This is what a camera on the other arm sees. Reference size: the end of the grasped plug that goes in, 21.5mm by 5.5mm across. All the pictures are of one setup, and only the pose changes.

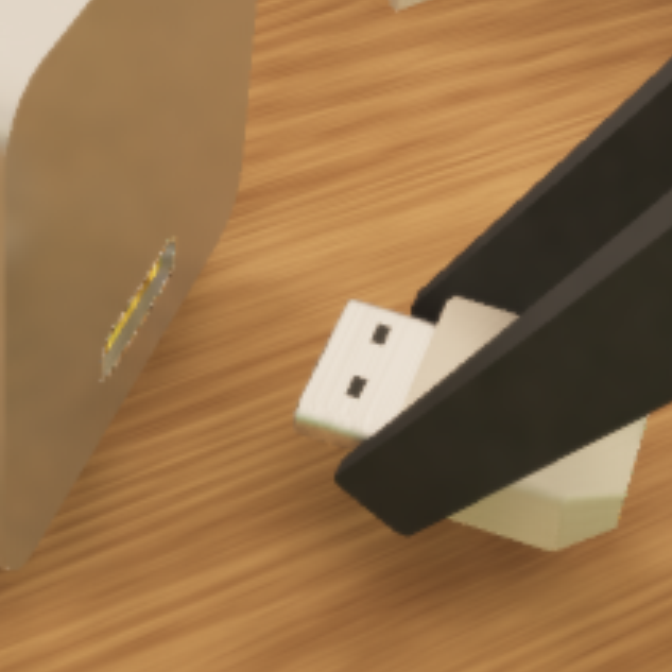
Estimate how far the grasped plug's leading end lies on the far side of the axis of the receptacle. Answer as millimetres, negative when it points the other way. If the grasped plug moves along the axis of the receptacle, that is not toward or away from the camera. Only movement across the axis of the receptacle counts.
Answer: 0.0
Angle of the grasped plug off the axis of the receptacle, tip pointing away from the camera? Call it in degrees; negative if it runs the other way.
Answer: 0
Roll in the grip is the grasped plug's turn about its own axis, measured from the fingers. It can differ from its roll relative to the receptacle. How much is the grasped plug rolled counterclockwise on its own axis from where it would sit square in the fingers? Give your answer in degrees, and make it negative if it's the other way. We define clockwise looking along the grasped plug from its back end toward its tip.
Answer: 0
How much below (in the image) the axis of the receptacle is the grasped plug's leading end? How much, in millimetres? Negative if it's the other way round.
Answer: 0.0
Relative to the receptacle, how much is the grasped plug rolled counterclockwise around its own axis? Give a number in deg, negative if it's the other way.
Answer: 0
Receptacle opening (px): (139, 306)
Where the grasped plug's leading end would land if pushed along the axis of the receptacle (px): (139, 306)

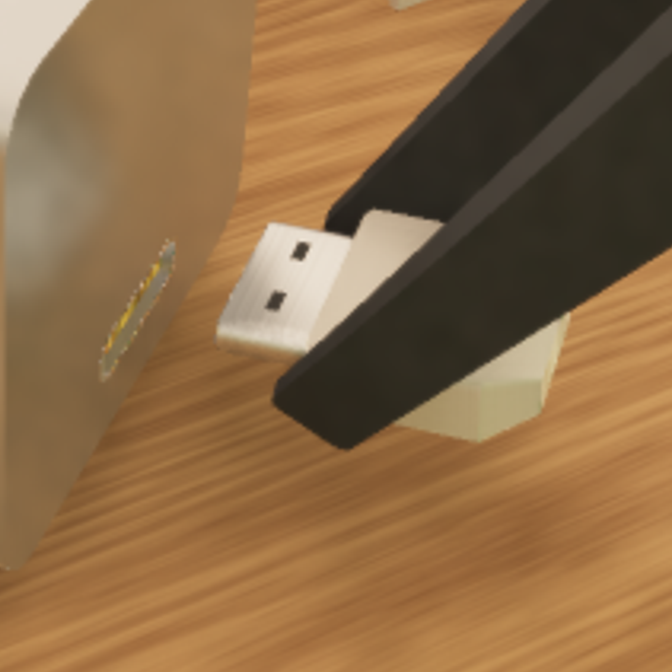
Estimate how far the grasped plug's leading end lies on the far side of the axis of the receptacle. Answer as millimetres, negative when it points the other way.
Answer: 0.5
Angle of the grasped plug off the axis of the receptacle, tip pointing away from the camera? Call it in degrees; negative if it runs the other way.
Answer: 3
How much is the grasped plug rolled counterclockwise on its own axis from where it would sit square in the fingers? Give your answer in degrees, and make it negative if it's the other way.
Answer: -1
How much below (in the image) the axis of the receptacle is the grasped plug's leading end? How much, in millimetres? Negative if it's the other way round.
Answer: -6.3
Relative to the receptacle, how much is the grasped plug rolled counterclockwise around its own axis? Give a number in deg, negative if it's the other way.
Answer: 0
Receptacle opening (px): (139, 306)
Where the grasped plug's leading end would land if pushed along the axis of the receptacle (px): (156, 257)

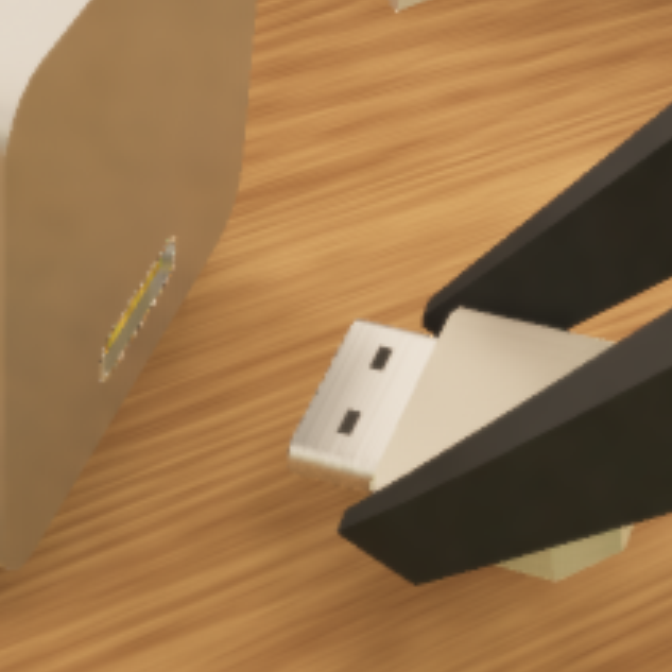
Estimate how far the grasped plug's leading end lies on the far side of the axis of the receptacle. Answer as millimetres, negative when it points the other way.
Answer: -5.9
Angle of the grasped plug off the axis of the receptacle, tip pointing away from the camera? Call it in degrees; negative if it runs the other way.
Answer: 12
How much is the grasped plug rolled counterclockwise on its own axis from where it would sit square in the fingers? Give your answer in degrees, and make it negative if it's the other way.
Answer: 0
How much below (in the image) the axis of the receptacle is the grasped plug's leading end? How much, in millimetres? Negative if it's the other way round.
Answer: 3.3
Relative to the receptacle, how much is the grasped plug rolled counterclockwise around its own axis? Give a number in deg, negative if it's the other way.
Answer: 11
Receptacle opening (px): (139, 306)
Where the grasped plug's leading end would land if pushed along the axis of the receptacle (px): (118, 329)

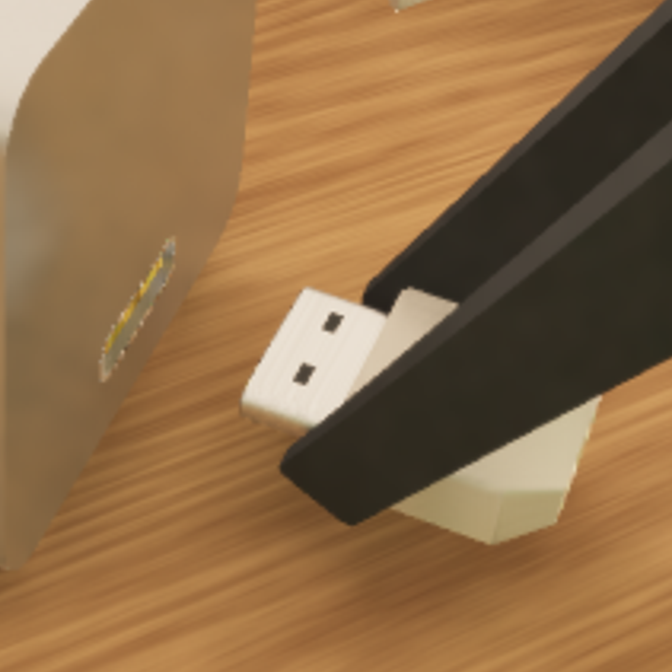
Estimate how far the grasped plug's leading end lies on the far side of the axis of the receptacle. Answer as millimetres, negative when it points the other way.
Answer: 0.2
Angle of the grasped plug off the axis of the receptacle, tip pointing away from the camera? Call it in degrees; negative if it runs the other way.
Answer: 1
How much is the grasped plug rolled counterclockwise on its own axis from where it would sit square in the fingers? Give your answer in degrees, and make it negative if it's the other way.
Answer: 0
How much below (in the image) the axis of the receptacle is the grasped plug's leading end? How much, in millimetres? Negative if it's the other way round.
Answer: 0.1
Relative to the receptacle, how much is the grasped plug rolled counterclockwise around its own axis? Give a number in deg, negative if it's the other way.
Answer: 0
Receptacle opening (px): (139, 306)
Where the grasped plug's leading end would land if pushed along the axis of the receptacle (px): (139, 308)

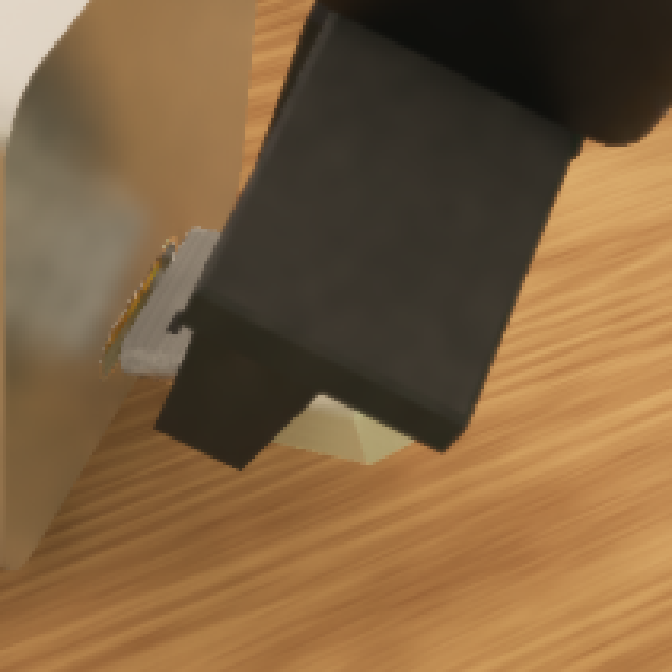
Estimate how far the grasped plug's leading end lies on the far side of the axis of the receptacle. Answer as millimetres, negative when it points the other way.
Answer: -1.7
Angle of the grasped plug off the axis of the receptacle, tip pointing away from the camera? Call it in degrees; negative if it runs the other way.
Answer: 14
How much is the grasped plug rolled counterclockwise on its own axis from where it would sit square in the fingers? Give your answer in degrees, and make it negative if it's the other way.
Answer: -7
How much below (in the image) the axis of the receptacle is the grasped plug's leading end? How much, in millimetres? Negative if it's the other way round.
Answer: -1.6
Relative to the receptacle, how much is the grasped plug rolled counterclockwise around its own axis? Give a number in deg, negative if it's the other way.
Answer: 11
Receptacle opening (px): (139, 306)
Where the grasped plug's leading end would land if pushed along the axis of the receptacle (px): (140, 292)

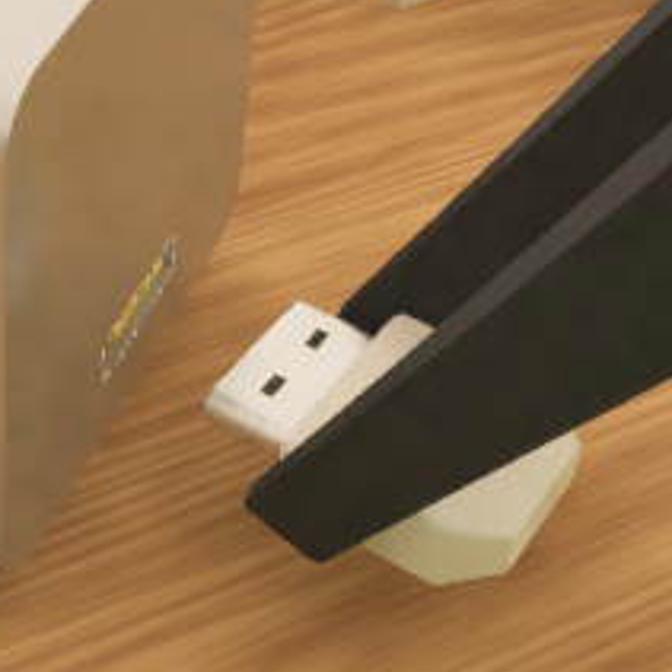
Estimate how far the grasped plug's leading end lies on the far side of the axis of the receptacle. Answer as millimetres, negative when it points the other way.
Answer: -5.1
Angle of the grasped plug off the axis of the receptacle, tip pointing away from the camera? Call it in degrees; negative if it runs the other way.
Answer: 9
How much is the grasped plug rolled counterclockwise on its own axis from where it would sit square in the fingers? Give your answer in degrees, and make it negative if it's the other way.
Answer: 0
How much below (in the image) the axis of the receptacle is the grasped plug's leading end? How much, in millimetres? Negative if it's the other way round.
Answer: 1.9
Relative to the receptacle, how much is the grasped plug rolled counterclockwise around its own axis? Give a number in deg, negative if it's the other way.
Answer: -1
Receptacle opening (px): (139, 306)
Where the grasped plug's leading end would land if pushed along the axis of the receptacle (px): (124, 318)

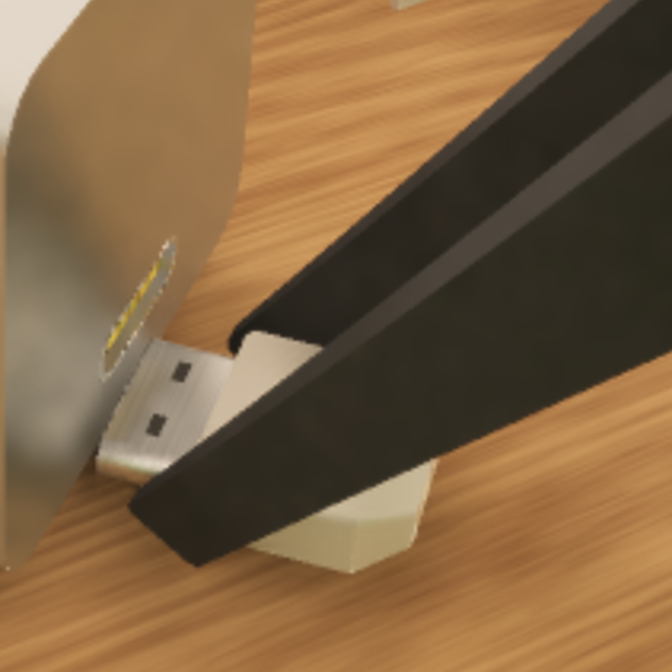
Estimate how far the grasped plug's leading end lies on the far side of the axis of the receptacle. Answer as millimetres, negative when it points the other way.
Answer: 4.7
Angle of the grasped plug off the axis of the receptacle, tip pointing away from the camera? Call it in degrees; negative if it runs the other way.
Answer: -2
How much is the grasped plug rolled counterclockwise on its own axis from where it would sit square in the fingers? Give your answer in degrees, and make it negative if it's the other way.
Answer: 0
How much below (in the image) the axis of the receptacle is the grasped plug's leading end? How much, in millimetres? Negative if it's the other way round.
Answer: 11.6
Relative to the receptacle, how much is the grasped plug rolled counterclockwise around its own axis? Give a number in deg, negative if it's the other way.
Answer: 0
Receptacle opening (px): (139, 306)
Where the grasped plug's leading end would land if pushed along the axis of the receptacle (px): (119, 401)

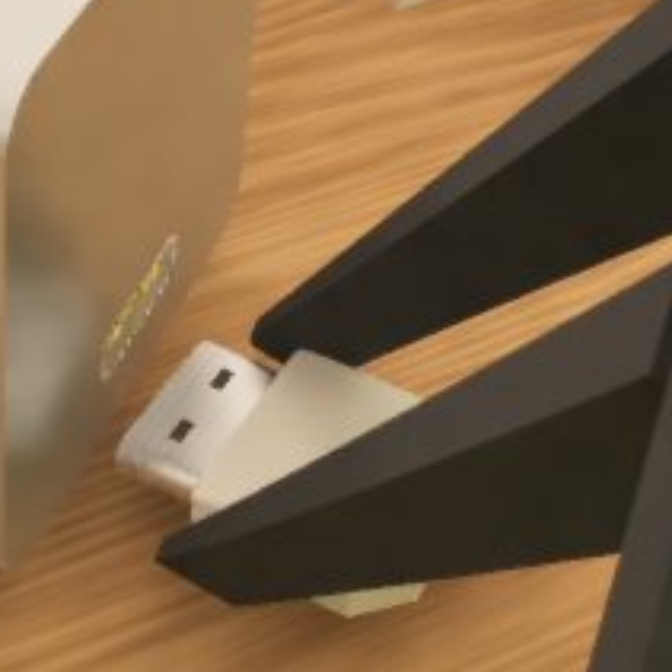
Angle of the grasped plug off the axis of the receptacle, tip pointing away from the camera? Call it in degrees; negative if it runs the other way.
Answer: 6
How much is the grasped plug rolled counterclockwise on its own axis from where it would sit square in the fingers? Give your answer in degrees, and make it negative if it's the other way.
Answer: -16
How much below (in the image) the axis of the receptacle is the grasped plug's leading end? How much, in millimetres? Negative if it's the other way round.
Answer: 10.1
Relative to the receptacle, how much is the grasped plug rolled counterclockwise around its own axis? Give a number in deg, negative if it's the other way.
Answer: 2
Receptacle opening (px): (139, 306)
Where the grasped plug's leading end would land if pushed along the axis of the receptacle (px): (114, 387)
